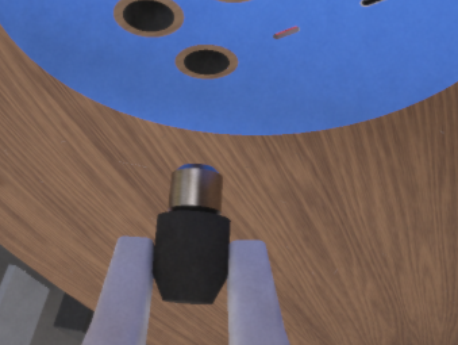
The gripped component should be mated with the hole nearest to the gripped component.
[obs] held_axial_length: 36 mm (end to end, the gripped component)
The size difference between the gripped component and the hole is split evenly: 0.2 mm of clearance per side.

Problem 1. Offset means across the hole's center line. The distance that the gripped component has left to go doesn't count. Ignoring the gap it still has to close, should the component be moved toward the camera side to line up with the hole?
No
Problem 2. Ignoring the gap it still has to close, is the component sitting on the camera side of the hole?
Yes
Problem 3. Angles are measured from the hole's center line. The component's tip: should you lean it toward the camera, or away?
away
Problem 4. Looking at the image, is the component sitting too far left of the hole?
Yes
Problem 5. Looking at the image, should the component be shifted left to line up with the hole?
No
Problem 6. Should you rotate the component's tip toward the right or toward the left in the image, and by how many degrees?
Toward the left, 2°
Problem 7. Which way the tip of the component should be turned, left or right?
It should be turned to the left.
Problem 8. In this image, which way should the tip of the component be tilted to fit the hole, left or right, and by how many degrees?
Left, 2 degrees
